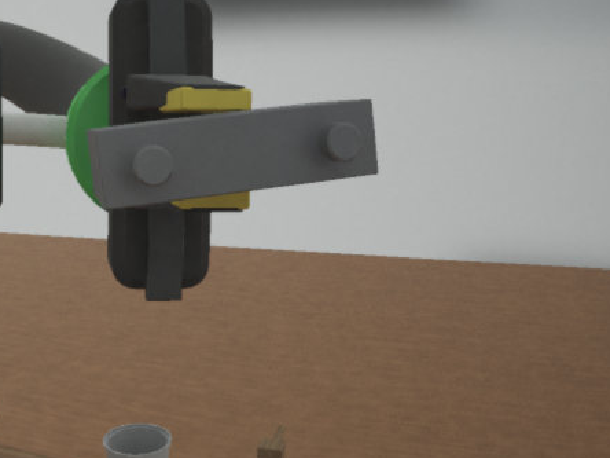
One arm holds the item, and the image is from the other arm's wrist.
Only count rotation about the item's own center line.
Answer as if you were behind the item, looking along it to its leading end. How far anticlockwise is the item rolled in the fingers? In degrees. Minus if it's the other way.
-8
